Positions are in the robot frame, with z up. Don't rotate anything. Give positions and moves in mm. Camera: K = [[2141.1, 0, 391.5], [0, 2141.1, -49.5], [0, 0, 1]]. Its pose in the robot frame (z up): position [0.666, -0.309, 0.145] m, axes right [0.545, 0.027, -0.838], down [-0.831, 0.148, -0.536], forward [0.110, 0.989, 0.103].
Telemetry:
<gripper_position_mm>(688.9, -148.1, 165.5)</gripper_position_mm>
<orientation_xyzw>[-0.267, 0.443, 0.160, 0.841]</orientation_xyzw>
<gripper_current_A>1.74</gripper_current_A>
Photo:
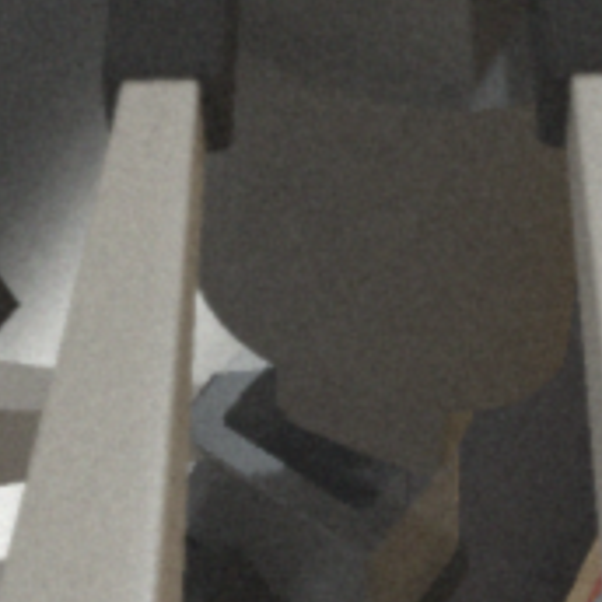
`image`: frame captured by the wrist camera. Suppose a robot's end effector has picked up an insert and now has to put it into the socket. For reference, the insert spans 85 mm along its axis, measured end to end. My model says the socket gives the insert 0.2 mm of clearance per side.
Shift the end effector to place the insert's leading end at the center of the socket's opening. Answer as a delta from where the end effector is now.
(-4.7, 5.3, 4.1)
